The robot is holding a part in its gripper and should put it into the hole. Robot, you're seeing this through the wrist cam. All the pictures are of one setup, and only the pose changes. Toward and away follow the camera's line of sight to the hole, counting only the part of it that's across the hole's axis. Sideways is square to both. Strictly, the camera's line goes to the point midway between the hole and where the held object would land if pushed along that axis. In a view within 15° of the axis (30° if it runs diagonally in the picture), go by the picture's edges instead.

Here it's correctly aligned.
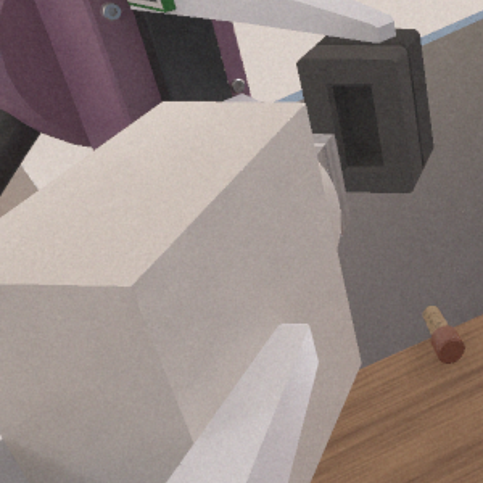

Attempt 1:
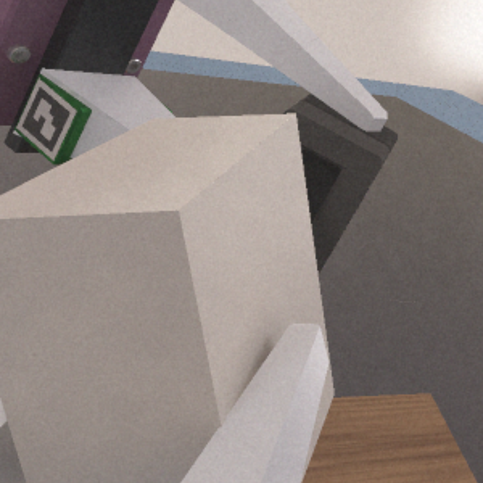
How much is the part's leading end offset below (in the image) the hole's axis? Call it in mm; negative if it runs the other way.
1.8

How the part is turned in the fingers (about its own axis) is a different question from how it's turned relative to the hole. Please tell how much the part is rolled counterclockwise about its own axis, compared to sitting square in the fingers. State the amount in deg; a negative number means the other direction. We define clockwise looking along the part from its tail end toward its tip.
1

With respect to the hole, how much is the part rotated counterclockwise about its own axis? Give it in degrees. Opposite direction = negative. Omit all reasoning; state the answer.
33

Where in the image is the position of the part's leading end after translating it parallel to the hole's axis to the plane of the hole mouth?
(296, 207)

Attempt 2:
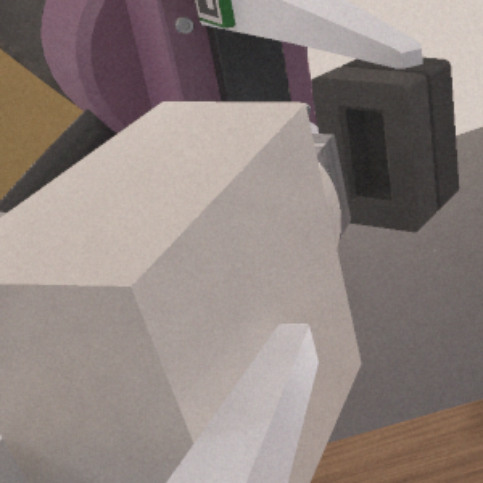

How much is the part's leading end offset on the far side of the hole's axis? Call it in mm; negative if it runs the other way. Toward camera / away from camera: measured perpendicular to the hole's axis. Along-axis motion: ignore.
2.6

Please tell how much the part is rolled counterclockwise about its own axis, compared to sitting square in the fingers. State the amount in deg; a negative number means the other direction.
0

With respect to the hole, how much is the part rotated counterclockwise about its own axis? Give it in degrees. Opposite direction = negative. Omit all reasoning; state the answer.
0

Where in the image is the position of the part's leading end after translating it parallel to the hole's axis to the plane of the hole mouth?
(353, 155)

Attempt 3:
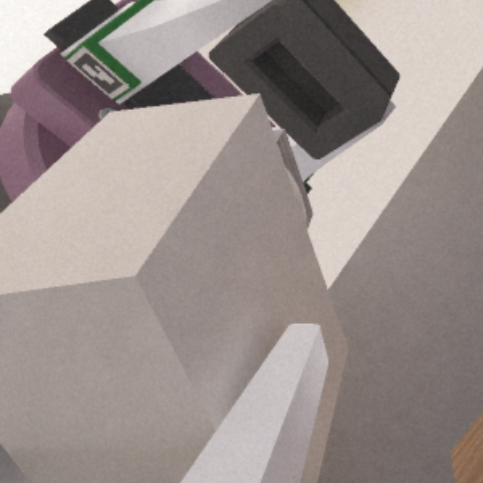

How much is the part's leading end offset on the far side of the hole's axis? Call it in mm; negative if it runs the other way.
2.5

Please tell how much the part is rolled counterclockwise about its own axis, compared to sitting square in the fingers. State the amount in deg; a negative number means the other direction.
4

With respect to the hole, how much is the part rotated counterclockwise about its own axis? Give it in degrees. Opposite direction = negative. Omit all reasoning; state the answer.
-28

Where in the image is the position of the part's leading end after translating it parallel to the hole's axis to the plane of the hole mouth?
(317, 109)

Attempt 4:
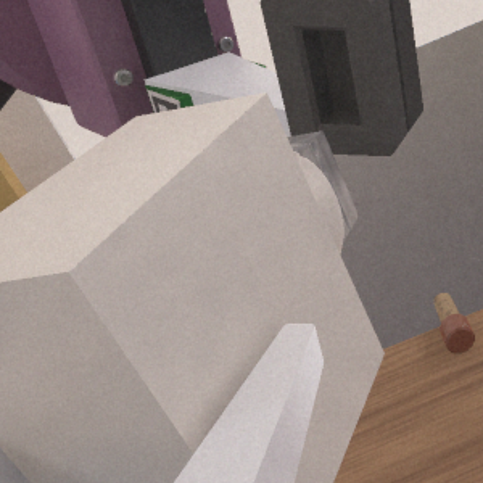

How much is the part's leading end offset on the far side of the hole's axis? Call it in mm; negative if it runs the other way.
12.8

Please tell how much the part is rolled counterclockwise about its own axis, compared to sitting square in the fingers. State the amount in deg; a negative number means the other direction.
11

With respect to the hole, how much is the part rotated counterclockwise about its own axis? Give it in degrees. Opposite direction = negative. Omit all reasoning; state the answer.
11

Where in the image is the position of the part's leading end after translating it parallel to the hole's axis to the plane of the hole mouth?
(341, 154)

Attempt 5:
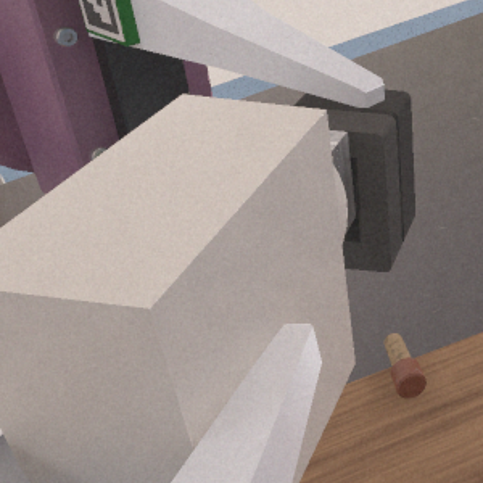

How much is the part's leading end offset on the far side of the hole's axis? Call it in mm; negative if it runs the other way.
-7.1

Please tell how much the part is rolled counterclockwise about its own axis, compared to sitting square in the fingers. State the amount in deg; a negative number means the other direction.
-5

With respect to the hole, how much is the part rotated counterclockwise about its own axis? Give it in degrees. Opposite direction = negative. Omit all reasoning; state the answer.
0

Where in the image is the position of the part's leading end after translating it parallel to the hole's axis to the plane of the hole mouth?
(333, 170)

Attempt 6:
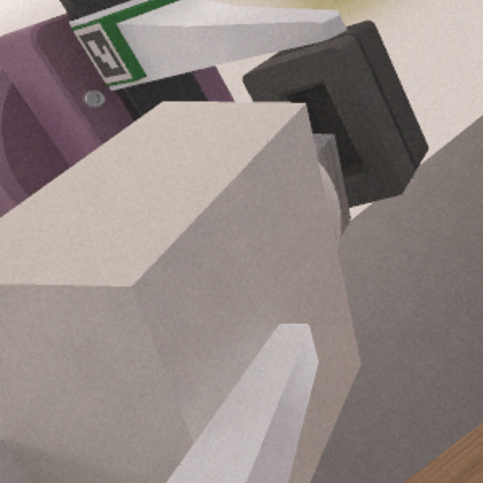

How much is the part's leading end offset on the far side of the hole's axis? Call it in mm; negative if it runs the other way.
3.2

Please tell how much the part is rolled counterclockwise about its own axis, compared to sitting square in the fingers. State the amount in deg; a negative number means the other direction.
0

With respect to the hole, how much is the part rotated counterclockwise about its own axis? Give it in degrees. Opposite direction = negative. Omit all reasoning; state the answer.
-17

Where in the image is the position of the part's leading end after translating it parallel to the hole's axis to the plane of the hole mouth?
(336, 161)

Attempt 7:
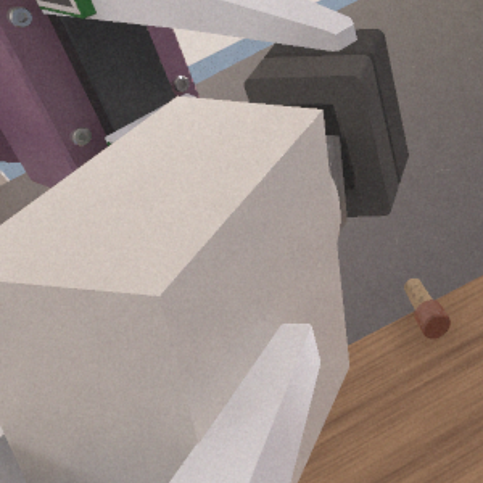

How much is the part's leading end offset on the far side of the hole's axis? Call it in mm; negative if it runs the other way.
3.5

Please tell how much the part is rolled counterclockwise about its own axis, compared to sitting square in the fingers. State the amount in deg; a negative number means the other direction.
-5

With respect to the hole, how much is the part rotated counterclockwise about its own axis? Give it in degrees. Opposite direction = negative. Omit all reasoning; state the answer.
-6

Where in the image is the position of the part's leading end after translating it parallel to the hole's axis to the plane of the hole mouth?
(327, 168)
